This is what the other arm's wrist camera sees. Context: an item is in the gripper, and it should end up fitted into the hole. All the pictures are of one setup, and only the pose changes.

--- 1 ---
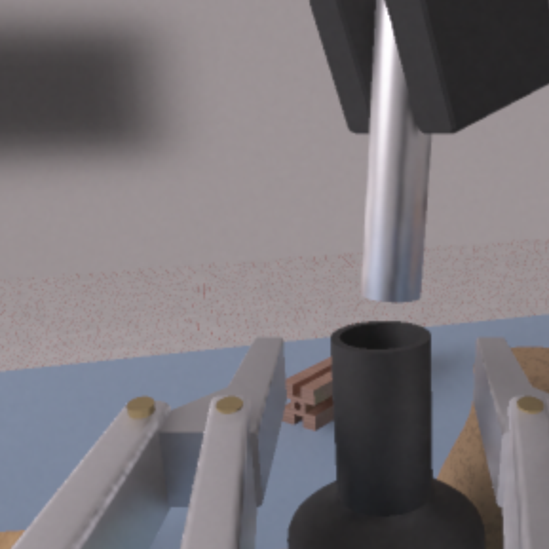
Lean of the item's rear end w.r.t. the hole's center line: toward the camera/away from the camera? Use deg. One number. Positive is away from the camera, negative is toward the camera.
1.1
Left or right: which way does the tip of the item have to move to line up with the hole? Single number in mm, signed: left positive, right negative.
1.9
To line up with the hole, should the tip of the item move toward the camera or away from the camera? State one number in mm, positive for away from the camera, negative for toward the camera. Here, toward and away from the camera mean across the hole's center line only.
14.5
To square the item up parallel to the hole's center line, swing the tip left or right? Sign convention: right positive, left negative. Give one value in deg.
4.8
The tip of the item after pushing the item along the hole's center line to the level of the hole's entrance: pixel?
x=392, y=363
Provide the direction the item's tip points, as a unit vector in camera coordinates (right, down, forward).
[-0.06, 0.98, 0.18]

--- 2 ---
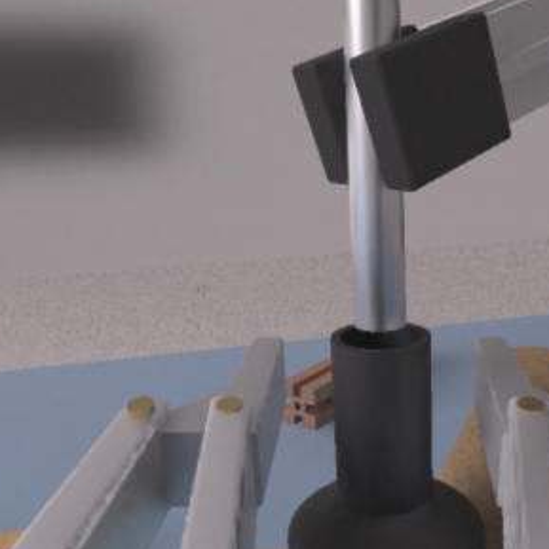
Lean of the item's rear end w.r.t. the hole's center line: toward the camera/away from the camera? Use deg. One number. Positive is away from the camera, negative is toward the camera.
0.0
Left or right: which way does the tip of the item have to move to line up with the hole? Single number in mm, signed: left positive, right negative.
0.0
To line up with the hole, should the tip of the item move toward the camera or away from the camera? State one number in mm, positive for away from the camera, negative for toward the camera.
0.0
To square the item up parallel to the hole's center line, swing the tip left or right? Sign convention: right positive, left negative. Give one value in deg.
0.0
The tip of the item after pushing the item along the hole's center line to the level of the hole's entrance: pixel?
x=380, y=335
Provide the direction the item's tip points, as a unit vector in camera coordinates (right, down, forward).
[0.03, 0.98, 0.20]

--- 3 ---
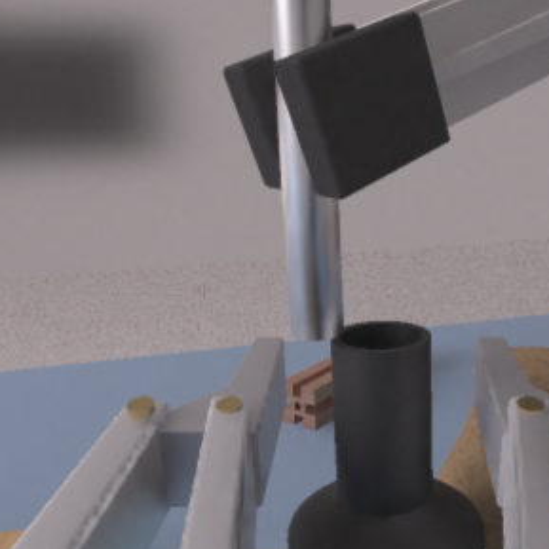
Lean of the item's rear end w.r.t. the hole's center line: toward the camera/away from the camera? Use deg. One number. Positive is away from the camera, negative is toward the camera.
-1.1
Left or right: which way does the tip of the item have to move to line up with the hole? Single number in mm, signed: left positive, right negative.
-11.4
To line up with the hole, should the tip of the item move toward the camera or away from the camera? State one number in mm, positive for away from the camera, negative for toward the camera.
2.6
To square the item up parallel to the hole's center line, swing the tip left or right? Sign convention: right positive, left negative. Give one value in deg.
-0.1
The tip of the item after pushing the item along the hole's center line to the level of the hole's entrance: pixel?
x=318, y=342
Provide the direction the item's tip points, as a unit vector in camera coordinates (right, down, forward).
[0.03, 0.98, 0.22]

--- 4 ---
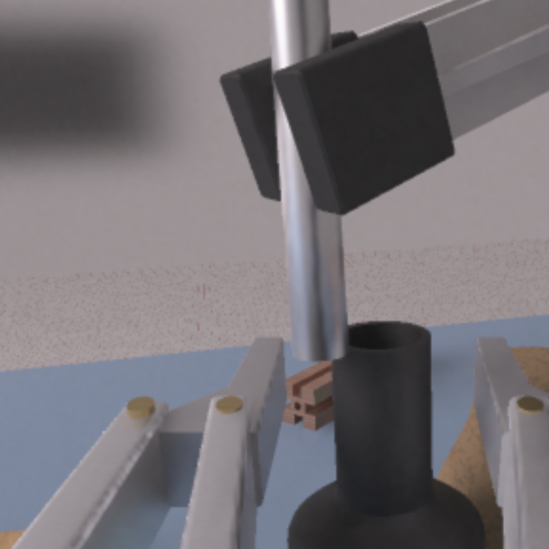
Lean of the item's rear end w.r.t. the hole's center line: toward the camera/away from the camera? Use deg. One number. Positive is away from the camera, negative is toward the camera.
2.0
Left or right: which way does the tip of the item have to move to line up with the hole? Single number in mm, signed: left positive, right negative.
-10.6
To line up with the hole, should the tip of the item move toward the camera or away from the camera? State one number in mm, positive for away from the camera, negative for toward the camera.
8.8
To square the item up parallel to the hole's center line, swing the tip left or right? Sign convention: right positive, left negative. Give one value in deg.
-1.1
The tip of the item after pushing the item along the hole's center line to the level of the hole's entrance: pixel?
x=321, y=354
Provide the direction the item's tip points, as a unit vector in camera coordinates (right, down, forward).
[0.05, 0.98, 0.17]

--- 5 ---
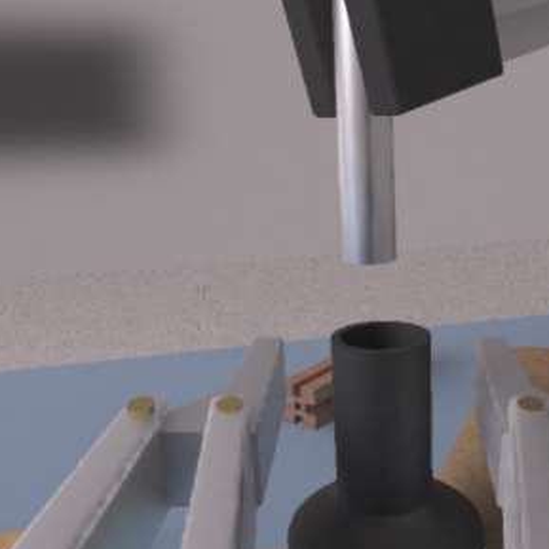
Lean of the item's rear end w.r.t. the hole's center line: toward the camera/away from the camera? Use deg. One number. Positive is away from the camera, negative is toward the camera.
0.0
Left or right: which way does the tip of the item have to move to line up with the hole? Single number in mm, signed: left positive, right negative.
-1.6
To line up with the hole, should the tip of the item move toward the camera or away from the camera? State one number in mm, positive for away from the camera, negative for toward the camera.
1.2
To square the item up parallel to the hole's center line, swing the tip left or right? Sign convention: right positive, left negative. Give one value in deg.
0.0
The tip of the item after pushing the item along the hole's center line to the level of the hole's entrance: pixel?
x=371, y=338
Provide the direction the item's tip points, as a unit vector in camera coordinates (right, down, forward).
[0.03, 0.98, 0.20]

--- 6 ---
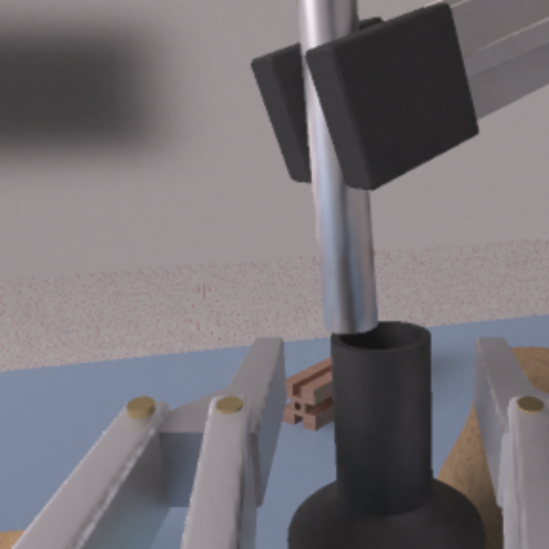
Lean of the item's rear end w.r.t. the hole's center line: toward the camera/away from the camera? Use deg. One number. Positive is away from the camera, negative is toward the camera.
-0.8
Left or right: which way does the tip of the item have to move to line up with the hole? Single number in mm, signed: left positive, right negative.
-5.2
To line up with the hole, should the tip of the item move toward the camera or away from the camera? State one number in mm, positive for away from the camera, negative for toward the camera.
3.9
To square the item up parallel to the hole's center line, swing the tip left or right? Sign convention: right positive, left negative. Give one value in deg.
-2.0
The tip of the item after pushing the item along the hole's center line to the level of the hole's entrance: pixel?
x=352, y=343
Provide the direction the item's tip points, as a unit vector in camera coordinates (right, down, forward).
[0.06, 0.97, 0.22]
